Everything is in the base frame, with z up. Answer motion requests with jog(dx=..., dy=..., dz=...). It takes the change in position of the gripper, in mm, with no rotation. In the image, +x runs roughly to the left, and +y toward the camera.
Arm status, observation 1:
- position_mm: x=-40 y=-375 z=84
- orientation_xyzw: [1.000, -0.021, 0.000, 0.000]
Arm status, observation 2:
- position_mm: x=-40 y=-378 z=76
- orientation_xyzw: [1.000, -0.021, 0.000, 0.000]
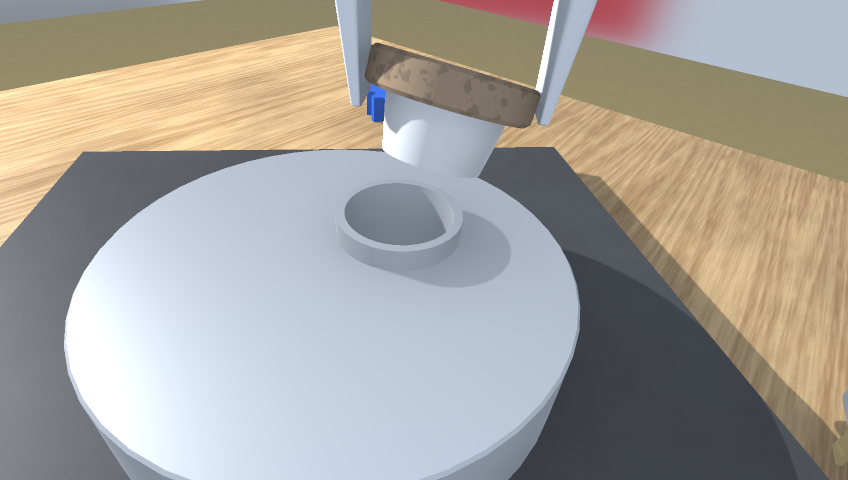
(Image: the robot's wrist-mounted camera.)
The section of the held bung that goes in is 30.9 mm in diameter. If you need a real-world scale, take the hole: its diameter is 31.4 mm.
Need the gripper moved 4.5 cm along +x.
jog(dx=45, dy=0, dz=0)

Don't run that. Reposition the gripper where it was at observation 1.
jog(dx=0, dy=3, dz=8)

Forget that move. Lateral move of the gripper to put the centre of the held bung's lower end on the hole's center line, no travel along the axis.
jog(dx=8, dy=0, dz=0)

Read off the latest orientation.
[1.000, -0.021, 0.000, 0.000]
